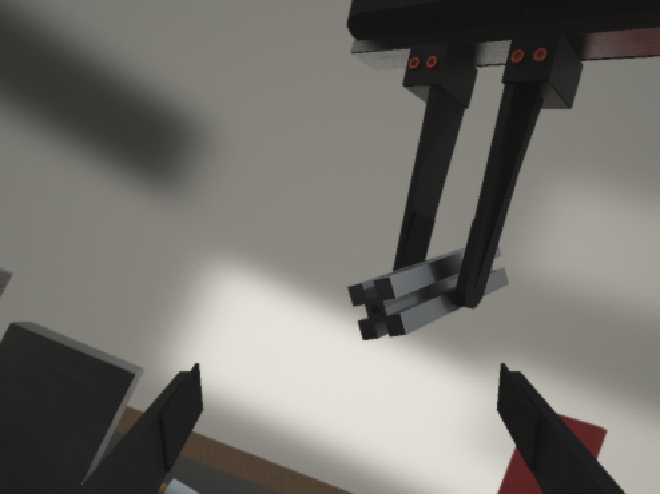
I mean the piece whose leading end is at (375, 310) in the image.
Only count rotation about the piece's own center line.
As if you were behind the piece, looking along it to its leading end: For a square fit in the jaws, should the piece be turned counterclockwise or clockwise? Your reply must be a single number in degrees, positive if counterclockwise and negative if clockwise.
22
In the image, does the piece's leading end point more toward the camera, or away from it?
toward
